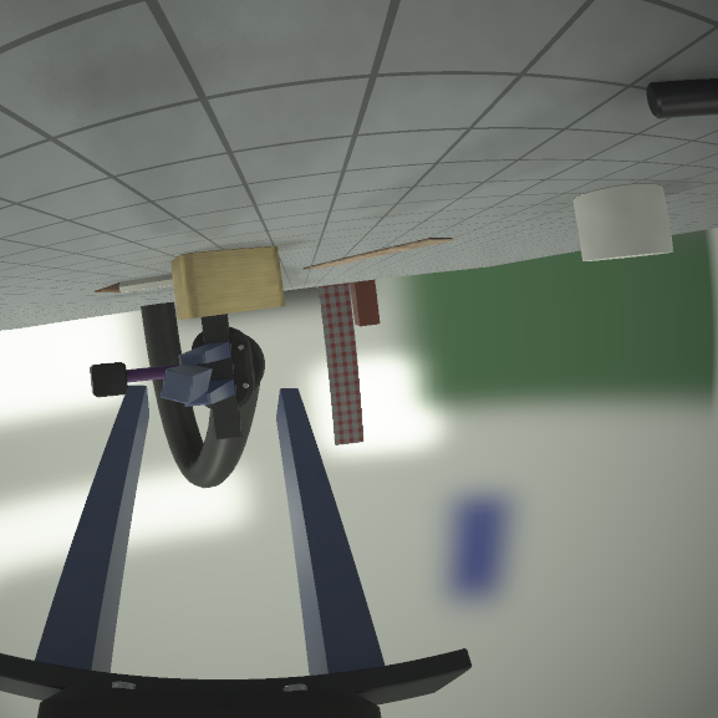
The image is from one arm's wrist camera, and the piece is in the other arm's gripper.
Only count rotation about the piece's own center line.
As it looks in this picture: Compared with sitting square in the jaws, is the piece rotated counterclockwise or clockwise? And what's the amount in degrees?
19° clockwise
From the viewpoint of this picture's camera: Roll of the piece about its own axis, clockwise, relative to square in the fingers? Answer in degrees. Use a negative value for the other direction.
19
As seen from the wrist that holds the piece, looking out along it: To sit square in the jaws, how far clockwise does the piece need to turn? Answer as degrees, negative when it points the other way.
19
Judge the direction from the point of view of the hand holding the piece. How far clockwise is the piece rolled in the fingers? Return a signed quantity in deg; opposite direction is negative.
-19
